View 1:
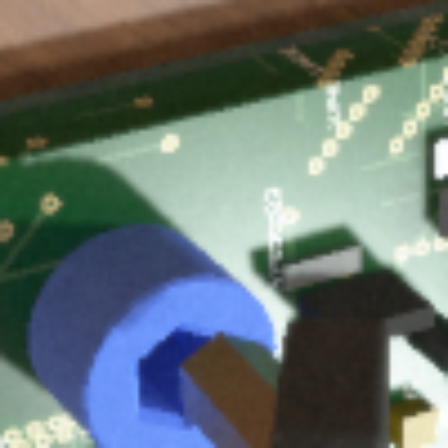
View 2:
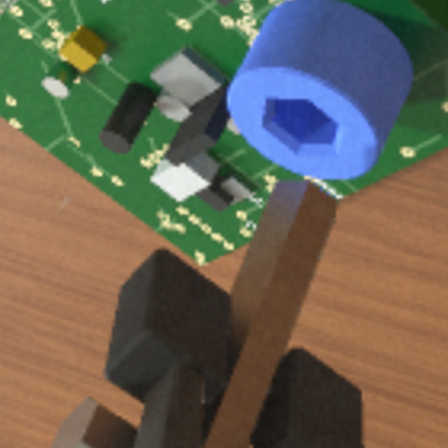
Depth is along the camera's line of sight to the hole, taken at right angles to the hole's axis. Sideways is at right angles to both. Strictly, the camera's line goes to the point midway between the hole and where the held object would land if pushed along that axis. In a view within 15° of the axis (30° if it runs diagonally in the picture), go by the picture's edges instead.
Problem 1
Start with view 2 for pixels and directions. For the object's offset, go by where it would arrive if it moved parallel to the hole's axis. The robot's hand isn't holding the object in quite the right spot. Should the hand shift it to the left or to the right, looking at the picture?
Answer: It should shift it to the left.

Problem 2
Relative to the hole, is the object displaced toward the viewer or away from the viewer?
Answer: Away from the viewer

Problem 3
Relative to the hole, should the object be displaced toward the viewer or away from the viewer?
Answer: Toward the viewer

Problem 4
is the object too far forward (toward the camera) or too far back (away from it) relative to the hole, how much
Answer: too far back, 1.5 mm

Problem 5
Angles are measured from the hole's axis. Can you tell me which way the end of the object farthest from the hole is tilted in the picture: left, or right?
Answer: Right

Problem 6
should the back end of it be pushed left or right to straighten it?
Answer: left

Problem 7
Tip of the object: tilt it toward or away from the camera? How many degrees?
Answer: Toward, 4°
